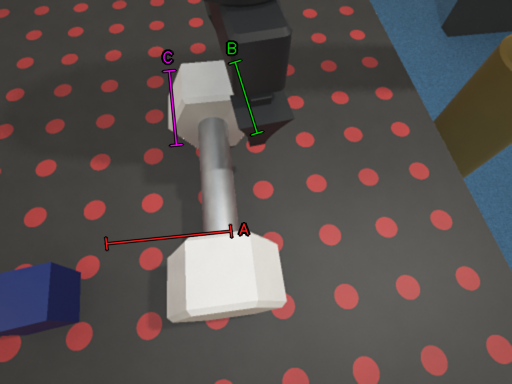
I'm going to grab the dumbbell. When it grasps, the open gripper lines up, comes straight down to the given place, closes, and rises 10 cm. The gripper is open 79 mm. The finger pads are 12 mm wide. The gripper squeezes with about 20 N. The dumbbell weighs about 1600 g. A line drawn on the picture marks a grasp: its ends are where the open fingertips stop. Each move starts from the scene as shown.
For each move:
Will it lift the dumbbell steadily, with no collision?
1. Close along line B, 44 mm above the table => No.
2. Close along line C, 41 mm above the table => No.
